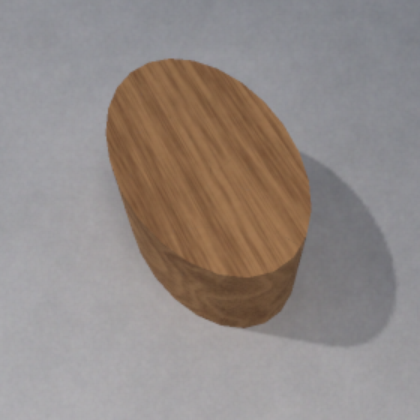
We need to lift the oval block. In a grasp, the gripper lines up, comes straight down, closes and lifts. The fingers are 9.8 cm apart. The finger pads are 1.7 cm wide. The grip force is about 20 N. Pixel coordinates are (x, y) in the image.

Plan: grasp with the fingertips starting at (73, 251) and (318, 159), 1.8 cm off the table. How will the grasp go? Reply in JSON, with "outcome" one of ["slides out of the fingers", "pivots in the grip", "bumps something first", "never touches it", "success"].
{"outcome": "success"}
